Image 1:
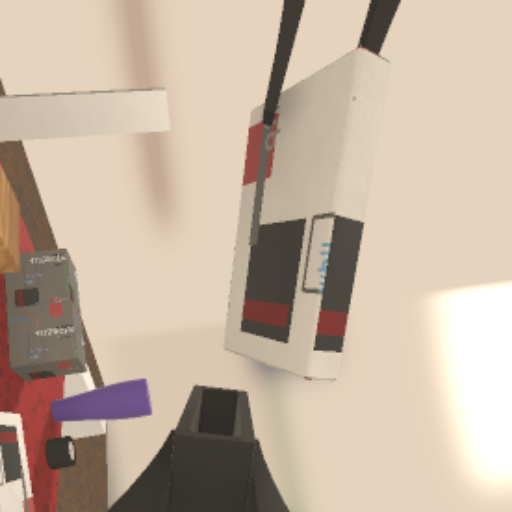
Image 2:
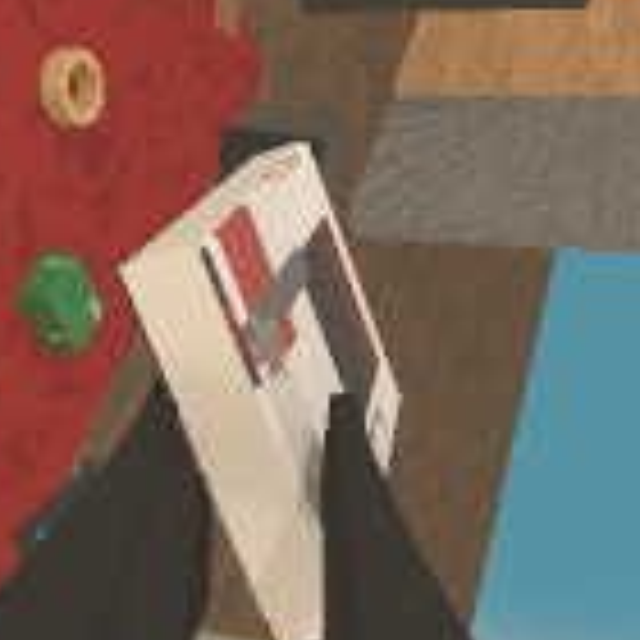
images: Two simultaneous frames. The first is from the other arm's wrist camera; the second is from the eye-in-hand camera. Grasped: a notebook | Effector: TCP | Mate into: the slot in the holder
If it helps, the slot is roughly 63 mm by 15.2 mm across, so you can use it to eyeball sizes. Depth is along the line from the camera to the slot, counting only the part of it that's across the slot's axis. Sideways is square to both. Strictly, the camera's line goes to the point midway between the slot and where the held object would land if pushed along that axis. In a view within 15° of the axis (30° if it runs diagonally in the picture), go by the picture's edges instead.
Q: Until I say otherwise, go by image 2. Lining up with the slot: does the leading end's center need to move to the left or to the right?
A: Left
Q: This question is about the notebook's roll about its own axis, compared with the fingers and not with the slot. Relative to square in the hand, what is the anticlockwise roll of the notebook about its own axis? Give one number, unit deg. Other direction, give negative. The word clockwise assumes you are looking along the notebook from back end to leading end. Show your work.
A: Across its leading end, its midline runs from [304, 290] to [352, 275]
Square in the fingers, that would run from [303, 279] to [353, 287]
So it's rolled about 27° anticlockwise
So: +27
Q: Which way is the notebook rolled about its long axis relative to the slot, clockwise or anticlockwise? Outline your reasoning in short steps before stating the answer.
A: Across its leading end, its midline runs from [304, 290] to [352, 275]
Matched to the slot, that would run from [303, 279] to [353, 287]
So it's rolled about 27° anticlockwise
So: Anticlockwise
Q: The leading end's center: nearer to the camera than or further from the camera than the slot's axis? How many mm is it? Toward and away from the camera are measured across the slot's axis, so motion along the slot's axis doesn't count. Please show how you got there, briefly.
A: Image 2: leading end at [328, 283], slot at [257, 285]
Image 1: leading end at [272, 363], slot at [218, 407]
Let g be the gap along the axis, d the offset away from image 2's camera, and s the offset to the right in image 2
s ≈ 13.1 mm
In image 2 it looks -8.9 mm out along the axis: 0.33 g + 0.94 d - 0.07 s = -8.9
In image 1 it looks 18.6 mm out along the axis: 0.97 g - 0.22 d - 0.1 s = 18.6
Solving: g = 17.2 mm, d = -14.5 mm
So: 14.5 mm nearer
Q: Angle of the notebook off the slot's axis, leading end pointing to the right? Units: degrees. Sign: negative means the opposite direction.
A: 0
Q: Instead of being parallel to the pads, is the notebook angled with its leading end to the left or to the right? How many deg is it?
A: 9 degrees right
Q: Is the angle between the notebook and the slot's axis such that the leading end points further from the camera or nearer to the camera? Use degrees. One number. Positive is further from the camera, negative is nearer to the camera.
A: 0
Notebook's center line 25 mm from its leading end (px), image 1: [282, 294]
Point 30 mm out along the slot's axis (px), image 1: [228, 323]
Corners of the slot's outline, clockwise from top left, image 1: [202, 387], [238, 391], [241, 437], [188, 431]
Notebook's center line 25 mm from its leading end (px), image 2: [311, 318]
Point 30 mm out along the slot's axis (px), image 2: [230, 324]
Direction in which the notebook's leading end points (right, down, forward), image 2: [0.10, -0.30, 0.95]
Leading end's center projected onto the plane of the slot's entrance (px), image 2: [337, 263]
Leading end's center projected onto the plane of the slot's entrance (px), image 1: [266, 408]
